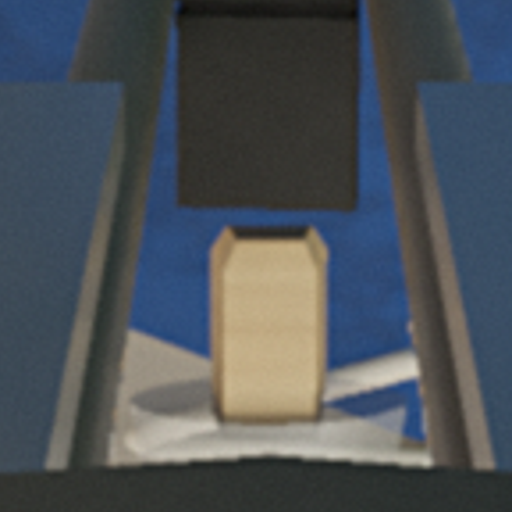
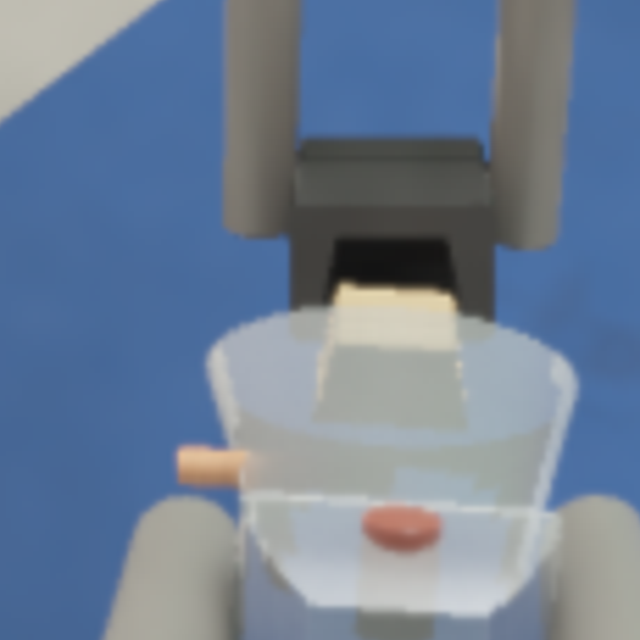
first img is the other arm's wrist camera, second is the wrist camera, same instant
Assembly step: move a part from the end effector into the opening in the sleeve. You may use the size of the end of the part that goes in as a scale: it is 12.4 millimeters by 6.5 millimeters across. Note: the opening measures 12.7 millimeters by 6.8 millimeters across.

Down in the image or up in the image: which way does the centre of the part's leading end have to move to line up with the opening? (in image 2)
Up
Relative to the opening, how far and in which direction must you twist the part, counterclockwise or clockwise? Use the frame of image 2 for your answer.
Twist it 4° counterclockwise.
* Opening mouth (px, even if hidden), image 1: (269, 189)
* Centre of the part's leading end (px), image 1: (270, 233)
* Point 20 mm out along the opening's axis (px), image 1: (267, 371)
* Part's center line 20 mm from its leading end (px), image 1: (268, 411)
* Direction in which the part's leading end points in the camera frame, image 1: [0.01, -0.99, -0.16]
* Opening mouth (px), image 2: (391, 273)
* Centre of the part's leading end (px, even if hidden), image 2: (392, 319)
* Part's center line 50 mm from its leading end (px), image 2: (393, 500)
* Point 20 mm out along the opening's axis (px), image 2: (392, 330)
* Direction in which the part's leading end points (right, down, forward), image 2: [-0.02, -0.31, 0.95]
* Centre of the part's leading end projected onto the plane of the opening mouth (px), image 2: (392, 302)
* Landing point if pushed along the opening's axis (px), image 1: (270, 180)
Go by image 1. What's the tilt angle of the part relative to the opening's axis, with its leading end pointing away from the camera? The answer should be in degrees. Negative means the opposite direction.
0
